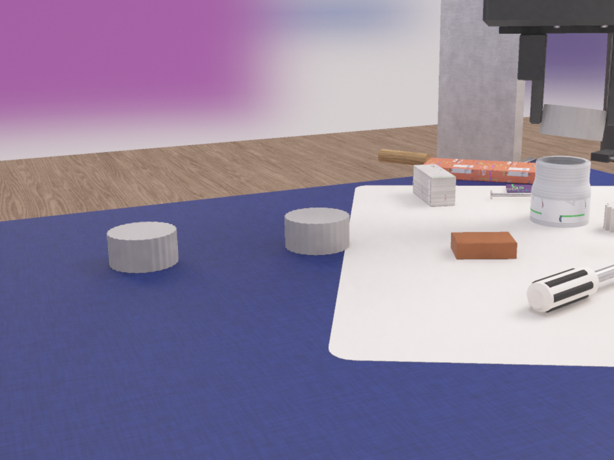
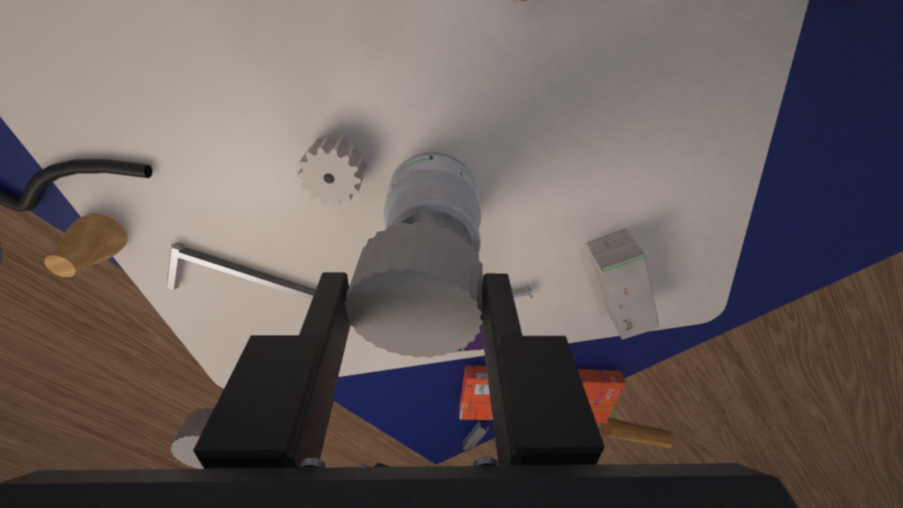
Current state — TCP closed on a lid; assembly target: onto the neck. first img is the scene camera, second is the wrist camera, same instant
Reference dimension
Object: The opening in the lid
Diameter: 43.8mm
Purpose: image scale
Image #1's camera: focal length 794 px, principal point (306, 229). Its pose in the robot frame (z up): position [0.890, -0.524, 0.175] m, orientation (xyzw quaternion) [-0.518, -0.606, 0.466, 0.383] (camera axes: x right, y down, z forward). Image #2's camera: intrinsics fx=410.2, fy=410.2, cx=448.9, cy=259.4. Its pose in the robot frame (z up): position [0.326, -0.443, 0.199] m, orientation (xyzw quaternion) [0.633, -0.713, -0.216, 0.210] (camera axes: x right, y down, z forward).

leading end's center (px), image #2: (421, 271)
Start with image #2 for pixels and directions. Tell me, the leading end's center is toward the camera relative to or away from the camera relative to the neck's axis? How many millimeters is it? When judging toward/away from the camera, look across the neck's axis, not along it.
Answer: 0.7 mm toward
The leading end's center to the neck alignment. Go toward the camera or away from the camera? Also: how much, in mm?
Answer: 0.7 mm away
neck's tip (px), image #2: (432, 246)
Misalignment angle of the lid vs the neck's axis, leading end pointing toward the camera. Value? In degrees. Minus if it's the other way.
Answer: 9
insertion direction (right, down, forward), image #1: [0.02, 0.96, 0.27]
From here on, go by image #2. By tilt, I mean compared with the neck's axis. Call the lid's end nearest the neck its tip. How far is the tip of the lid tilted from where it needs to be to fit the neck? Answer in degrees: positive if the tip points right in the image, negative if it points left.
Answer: +5°
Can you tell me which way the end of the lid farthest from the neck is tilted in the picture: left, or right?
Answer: Left
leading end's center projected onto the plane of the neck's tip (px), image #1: (568, 160)
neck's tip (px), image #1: (563, 160)
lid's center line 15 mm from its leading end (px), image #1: (573, 118)
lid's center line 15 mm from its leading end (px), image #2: (416, 300)
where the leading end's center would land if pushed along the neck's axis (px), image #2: (422, 244)
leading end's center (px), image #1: (570, 137)
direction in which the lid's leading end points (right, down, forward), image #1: [-0.12, 0.98, 0.16]
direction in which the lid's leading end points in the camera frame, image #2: [0.08, -0.68, 0.73]
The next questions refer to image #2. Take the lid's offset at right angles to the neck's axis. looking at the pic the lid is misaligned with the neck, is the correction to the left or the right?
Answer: to the right
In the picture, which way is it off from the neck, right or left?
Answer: left
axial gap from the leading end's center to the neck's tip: 19.3 mm
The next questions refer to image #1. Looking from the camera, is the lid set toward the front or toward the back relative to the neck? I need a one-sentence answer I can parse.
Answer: It is set toward the front.
